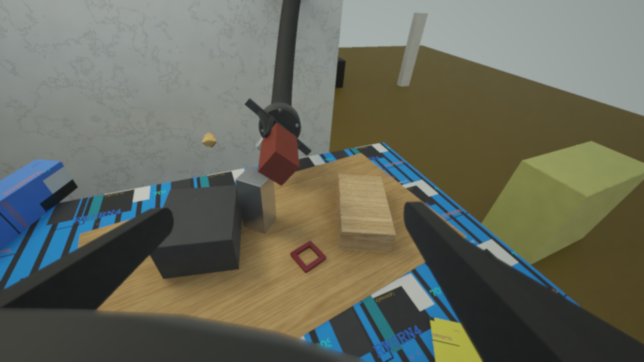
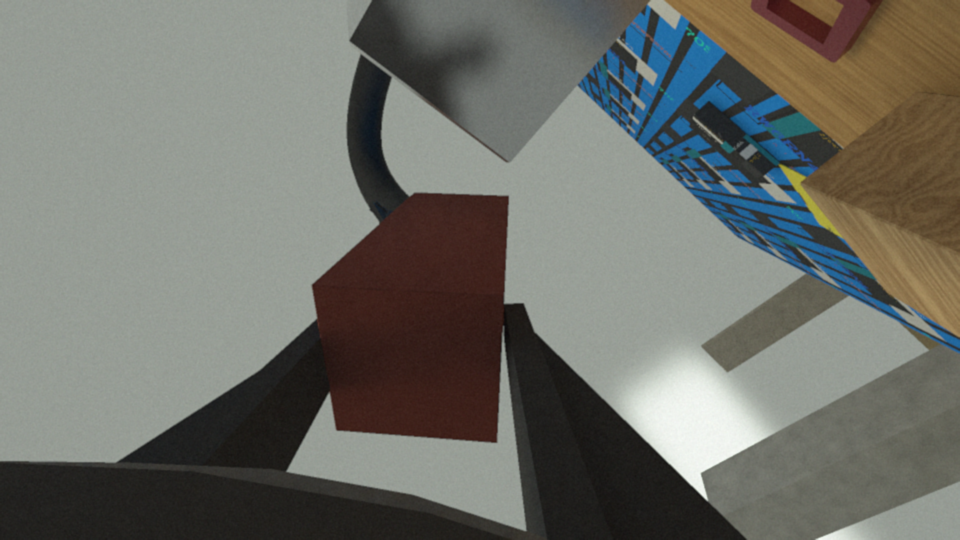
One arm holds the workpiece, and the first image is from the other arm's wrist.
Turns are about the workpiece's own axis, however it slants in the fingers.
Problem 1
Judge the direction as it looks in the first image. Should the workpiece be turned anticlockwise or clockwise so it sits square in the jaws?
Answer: Clockwise

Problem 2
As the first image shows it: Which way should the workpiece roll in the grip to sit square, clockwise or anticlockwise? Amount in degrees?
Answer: Clockwise, 3°

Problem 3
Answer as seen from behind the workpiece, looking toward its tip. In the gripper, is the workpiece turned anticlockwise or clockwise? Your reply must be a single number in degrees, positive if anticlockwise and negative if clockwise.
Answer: -3

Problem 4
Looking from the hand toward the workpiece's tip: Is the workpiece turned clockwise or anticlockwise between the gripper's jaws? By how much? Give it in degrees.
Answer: Clockwise, 3°

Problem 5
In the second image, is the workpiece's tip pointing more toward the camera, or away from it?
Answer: Away
